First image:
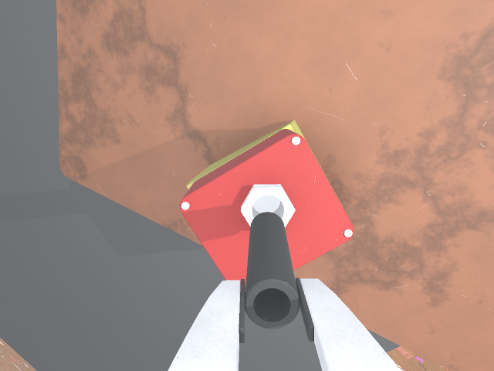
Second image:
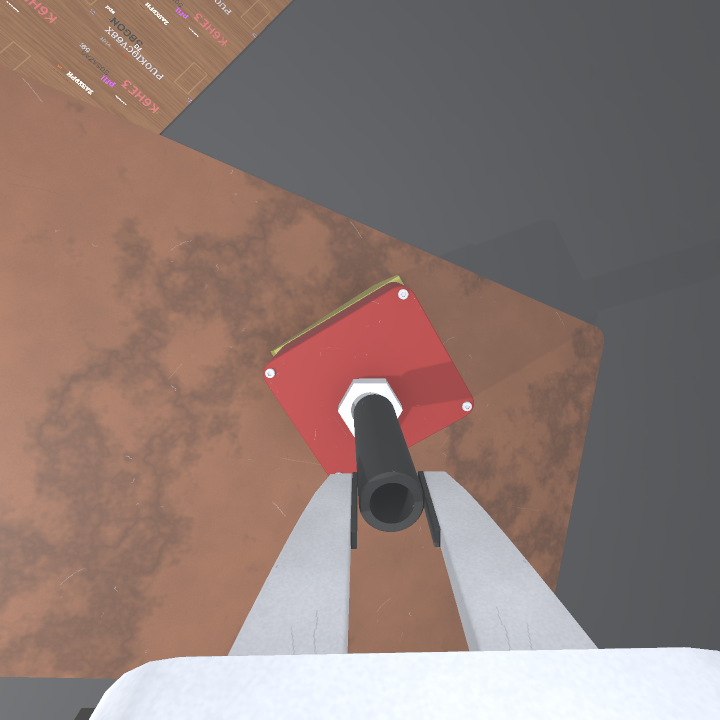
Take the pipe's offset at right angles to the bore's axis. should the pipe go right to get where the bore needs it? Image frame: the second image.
no
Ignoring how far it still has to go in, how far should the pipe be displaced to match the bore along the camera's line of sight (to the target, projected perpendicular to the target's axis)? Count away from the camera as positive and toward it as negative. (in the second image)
+5.0 mm
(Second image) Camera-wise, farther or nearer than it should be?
Nearer
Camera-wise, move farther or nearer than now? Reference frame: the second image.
Farther
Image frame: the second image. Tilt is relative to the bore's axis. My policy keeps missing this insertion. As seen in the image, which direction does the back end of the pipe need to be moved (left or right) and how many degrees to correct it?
Left, 2.0 degrees
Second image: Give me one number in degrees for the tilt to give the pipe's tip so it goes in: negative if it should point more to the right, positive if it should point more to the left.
-2.0°
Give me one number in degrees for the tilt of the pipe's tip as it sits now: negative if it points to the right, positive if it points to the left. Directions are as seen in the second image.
+2.0°
